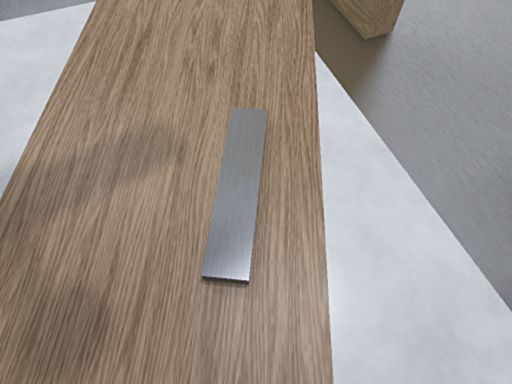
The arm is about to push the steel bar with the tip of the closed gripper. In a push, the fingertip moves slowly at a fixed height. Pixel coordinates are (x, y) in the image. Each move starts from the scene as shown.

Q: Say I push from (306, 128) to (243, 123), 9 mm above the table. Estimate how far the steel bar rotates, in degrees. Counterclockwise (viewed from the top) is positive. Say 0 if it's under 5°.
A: 15

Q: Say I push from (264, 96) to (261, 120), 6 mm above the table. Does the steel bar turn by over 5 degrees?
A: No.

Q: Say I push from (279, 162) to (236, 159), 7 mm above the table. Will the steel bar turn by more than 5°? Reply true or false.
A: true

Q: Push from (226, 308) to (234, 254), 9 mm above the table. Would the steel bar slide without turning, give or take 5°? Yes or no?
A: Yes

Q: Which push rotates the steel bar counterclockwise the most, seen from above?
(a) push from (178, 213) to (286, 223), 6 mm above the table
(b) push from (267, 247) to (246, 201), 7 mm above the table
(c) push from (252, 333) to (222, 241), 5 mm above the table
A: (a)
